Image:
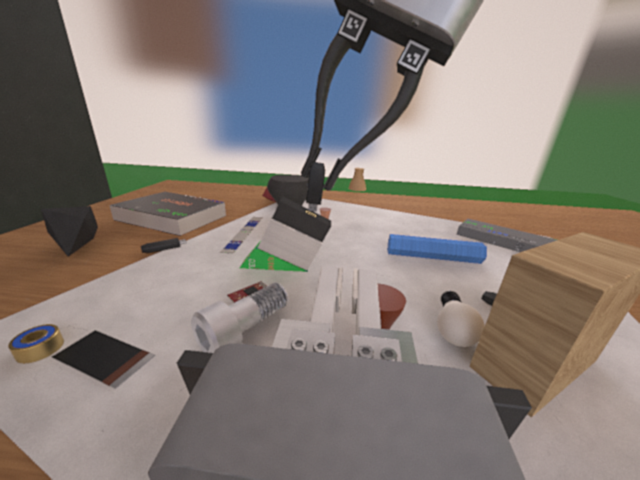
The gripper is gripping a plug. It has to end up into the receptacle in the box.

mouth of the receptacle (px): (310, 213)
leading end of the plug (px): (312, 211)
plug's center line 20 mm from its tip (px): (315, 189)
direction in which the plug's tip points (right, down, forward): [-0.13, 0.94, 0.31]
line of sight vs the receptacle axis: 72°
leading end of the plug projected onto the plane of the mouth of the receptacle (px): (311, 213)
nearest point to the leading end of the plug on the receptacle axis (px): (312, 211)

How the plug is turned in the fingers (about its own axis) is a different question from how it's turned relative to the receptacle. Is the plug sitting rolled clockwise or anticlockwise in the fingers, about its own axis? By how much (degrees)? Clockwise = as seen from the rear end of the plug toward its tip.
Unclear from this view: probably between 7° clockwise and 45° anticlockwise. A closer look or another angle would help.

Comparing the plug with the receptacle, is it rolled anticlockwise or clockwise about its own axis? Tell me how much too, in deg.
Unclear from this view: probably between 6° clockwise and 46° anticlockwise. I'd look again from closer, or from another side.

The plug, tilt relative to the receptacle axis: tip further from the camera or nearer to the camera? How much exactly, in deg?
4° nearer

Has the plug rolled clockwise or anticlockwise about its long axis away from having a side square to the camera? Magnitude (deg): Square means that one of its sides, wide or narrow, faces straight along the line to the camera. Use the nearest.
Unclear from this view: probably between 37° clockwise and 15° anticlockwise. A closer look or another angle would help.

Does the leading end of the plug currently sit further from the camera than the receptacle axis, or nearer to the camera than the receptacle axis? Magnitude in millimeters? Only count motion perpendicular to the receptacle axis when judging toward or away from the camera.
Hard to tell from this view: somewhere between 10.0 mm nearer and 4.0 mm further. A closer look or another angle would help.
